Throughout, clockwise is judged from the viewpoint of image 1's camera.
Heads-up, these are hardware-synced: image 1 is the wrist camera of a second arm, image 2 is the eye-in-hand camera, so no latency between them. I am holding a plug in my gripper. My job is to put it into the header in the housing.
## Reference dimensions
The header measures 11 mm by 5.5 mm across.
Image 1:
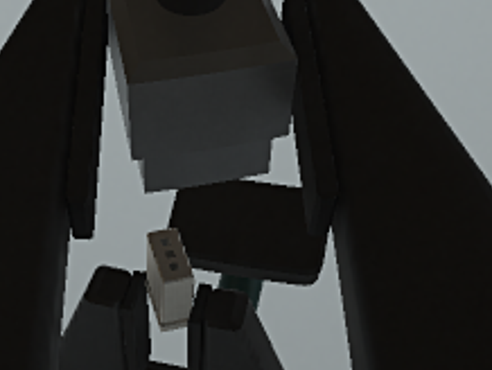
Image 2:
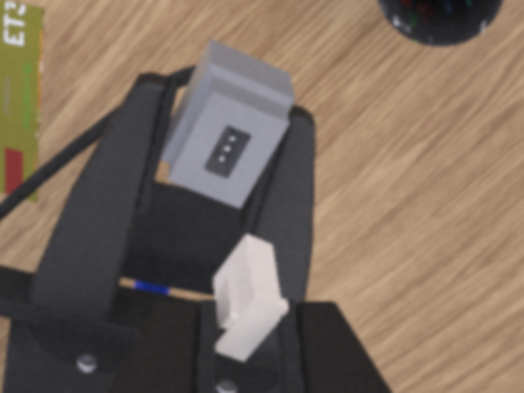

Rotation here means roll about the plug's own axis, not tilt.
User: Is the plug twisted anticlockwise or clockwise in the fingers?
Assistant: anticlockwise
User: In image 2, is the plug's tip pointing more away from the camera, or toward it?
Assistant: away
